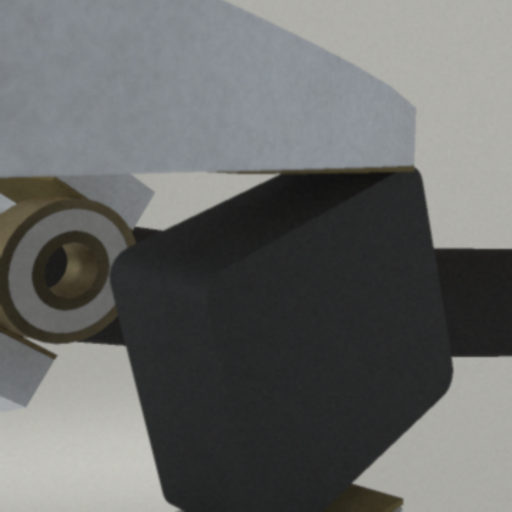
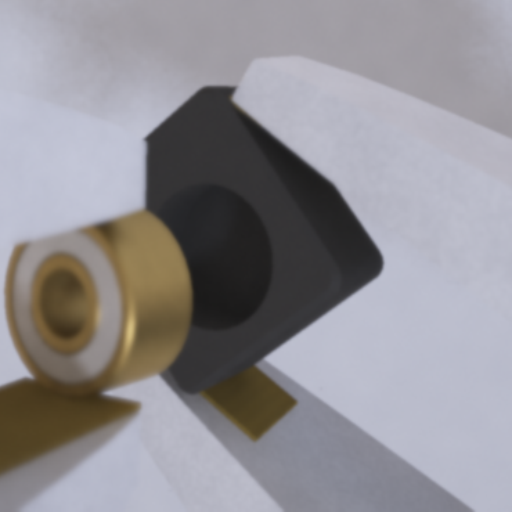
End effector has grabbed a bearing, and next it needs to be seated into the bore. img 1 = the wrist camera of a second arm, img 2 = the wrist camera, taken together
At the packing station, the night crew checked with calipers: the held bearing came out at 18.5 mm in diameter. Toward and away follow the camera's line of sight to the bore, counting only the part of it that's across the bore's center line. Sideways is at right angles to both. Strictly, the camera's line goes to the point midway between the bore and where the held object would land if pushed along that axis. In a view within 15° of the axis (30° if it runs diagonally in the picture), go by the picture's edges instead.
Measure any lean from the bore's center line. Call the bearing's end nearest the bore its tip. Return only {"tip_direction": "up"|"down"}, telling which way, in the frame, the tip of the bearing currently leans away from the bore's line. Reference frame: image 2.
{"tip_direction": "down"}
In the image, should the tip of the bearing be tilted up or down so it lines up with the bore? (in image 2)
up
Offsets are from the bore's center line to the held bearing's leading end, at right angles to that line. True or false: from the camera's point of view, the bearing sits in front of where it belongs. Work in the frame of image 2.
True
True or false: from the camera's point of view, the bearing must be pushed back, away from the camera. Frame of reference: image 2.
True
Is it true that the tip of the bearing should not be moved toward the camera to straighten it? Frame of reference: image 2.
Yes
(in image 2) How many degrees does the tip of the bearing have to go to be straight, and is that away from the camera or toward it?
7°, away from the camera
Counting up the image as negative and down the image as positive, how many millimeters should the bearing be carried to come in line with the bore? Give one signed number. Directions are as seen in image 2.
-1 mm
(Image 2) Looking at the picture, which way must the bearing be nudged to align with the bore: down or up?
Up
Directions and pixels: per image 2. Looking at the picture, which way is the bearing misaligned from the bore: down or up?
Down
